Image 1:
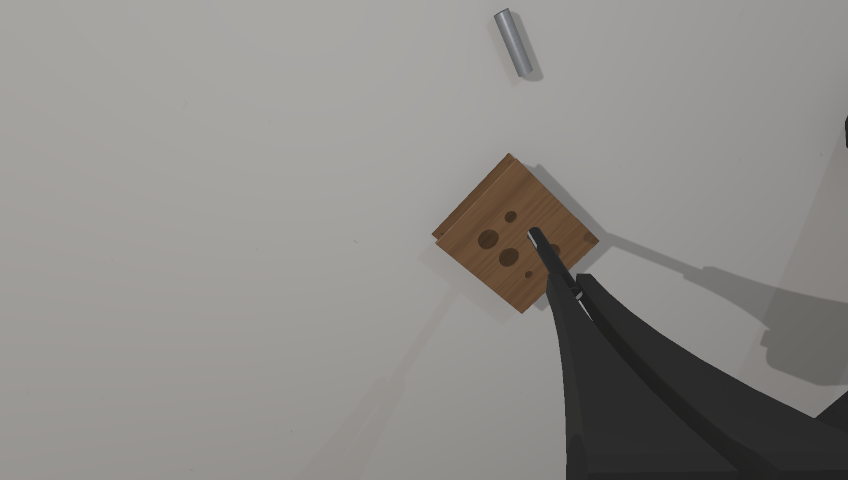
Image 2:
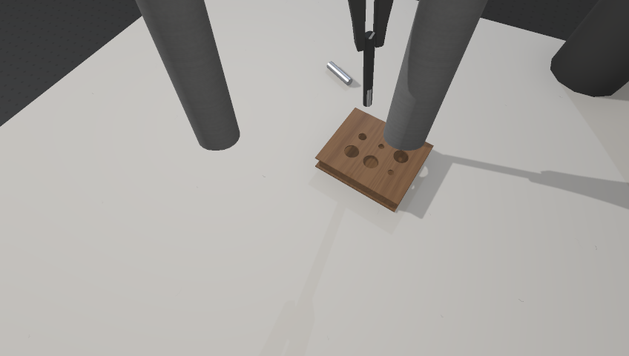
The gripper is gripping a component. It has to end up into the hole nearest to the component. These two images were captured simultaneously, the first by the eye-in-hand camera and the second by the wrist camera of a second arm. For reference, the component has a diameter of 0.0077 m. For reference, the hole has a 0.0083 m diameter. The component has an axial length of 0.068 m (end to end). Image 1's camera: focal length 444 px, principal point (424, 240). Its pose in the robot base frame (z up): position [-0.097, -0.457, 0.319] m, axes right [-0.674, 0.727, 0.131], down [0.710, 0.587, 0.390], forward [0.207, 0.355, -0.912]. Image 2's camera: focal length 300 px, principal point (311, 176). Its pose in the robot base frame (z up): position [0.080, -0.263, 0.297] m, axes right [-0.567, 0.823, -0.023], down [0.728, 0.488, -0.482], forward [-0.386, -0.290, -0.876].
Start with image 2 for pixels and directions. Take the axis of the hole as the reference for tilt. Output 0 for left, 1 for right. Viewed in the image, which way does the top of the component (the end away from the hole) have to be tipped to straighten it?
1
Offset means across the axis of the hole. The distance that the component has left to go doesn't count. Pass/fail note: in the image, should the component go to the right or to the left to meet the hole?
To the right
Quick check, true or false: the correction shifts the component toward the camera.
True
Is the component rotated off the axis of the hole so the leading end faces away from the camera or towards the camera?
Away
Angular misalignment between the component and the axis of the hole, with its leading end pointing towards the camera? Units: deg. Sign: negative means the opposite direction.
-3
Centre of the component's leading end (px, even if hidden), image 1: (534, 233)
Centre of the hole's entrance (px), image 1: (510, 217)
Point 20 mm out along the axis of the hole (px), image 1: (521, 228)
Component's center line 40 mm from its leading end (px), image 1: (554, 265)
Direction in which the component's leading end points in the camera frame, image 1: [-0.01, -0.40, 0.92]
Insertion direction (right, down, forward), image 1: [-0.13, -0.39, 0.91]
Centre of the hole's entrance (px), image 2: (362, 136)
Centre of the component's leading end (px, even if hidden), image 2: (367, 103)
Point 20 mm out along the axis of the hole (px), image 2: (365, 123)
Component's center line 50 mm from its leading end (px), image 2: (368, 56)
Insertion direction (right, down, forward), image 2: [0.02, 0.48, 0.88]
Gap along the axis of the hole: 40 mm
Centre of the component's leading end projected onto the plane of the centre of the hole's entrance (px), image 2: (361, 132)
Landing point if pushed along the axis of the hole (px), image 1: (511, 209)
